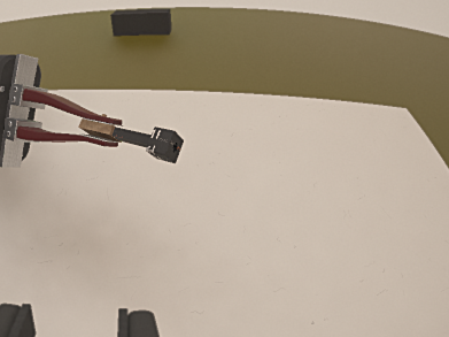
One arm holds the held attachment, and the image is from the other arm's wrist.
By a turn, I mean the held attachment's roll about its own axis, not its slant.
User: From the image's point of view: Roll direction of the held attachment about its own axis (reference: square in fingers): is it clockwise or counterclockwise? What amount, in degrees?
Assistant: clockwise, 19°
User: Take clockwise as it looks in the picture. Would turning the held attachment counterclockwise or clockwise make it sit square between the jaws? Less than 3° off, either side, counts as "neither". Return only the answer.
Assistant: counterclockwise
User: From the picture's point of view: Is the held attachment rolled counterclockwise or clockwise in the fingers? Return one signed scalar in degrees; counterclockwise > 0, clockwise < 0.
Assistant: -19
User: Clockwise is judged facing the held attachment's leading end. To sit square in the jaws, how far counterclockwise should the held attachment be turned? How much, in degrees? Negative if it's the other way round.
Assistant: 19
